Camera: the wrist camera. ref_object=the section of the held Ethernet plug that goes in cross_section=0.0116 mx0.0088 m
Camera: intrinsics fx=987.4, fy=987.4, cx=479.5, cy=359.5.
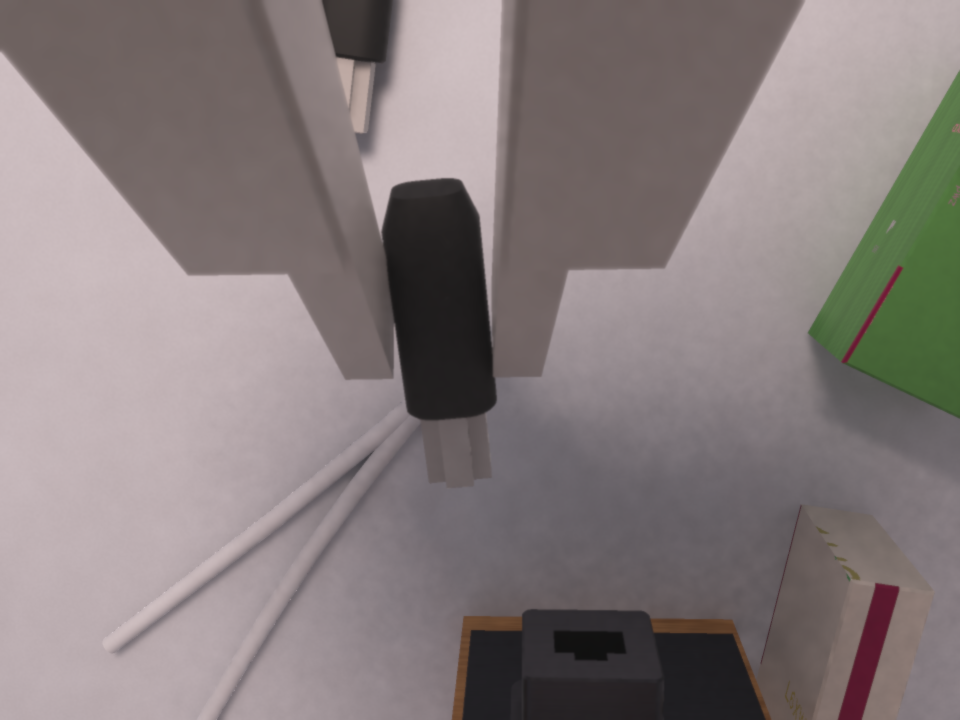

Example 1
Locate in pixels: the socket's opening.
[589, 641]
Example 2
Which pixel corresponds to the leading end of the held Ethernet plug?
[460, 471]
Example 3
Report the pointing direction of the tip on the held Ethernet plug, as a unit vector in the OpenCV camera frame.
[0.09, 0.89, 0.44]
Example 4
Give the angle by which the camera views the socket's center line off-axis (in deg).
59 degrees
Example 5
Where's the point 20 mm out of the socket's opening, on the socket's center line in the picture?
[591, 535]
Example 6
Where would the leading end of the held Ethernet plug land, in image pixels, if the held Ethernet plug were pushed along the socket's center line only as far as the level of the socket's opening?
[462, 585]
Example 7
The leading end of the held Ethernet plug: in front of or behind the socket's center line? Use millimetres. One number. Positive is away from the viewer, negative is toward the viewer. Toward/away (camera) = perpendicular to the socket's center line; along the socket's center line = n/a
+19.5
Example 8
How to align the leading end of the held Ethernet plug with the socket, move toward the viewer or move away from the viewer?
toward
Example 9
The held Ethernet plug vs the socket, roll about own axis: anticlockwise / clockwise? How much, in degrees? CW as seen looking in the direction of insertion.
anticlockwise, 3 degrees
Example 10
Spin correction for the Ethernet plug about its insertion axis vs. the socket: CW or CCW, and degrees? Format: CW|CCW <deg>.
CW 3
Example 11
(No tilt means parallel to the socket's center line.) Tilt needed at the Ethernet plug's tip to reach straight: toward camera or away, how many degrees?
Toward, 11°
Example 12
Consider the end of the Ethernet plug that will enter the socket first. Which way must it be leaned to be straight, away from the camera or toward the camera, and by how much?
Toward the camera, 11°
